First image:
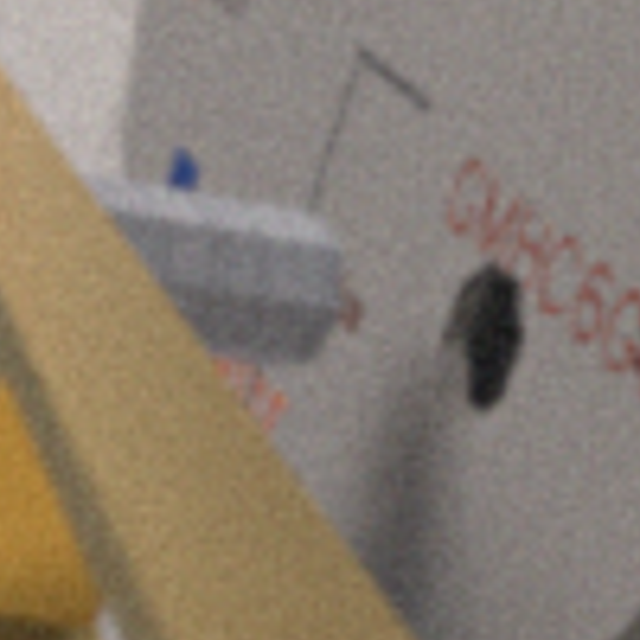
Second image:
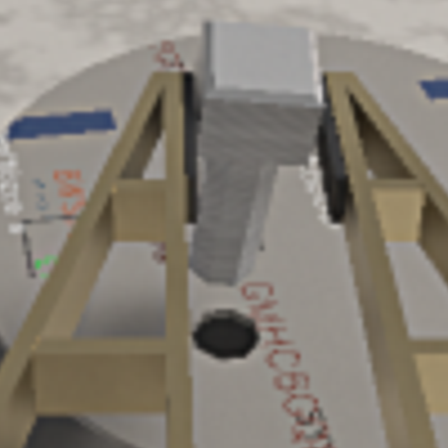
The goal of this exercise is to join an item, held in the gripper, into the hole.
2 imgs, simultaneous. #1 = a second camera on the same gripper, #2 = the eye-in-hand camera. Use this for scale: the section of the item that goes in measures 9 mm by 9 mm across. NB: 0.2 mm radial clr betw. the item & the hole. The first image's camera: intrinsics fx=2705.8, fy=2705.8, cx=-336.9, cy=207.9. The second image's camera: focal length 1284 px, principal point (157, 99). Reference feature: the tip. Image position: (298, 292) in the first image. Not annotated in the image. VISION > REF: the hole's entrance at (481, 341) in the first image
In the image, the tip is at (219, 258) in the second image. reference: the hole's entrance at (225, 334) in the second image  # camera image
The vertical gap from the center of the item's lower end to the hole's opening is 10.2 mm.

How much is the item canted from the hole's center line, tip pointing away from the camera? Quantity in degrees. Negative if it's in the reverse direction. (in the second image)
7
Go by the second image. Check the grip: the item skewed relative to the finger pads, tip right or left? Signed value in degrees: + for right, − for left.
-6
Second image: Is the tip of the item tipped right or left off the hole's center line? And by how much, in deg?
Left, 5°
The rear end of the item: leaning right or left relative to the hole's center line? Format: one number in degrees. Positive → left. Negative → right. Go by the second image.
-5
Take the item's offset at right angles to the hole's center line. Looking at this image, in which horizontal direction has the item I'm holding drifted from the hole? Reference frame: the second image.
To the left.
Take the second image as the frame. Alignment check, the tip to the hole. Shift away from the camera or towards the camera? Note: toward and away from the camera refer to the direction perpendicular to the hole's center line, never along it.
Towards
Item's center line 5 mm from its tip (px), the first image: (228, 280)
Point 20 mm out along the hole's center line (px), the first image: (172, 285)
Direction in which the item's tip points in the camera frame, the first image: [0.93, 0.15, 0.34]
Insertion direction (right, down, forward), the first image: [0.97, 0.17, 0.20]
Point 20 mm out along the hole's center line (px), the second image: (235, 224)
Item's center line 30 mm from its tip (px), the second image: (253, 100)
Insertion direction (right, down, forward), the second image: [-0.04, 0.81, 0.58]
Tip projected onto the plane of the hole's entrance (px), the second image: (214, 312)
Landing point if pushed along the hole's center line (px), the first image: (450, 319)
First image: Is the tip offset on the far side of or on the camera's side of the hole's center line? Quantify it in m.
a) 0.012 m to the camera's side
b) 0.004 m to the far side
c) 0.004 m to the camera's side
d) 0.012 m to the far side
b
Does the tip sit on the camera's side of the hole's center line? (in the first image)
No
